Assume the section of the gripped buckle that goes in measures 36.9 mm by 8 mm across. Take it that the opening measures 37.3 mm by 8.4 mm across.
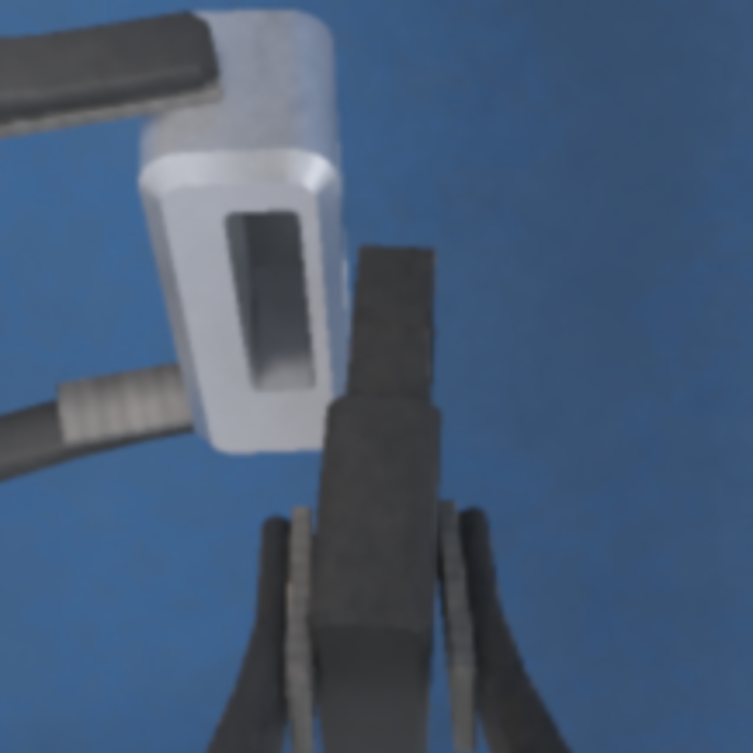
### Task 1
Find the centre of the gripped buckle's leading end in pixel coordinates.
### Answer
(398,339)

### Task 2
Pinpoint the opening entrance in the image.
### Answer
(273,308)

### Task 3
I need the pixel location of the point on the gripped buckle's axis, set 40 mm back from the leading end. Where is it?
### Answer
(373,677)

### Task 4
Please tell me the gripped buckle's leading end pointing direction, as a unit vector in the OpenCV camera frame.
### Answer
[0.06, -0.87, 0.48]

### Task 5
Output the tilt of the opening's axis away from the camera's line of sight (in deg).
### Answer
56°

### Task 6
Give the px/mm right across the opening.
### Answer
8.5

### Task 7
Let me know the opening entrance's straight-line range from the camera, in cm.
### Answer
20.1 cm

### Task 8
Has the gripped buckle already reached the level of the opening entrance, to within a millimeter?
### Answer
no

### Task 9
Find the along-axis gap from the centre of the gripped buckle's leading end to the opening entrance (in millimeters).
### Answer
11.6 mm

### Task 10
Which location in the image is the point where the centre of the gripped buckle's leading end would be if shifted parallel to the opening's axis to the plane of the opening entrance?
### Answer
(393,253)

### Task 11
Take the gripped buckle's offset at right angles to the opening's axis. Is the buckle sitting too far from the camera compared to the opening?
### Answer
No

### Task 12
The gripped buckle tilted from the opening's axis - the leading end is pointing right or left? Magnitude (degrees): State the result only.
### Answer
right, 6°

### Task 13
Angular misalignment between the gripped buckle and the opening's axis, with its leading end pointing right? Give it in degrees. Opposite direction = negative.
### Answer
6

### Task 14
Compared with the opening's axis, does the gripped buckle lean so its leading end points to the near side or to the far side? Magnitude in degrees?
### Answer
far side, 1°

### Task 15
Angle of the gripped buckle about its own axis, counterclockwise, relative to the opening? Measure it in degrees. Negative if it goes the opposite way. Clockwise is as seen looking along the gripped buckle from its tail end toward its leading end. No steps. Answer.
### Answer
0

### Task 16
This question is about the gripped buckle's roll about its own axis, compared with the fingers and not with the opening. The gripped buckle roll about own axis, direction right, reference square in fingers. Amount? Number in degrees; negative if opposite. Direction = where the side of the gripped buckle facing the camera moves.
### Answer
0
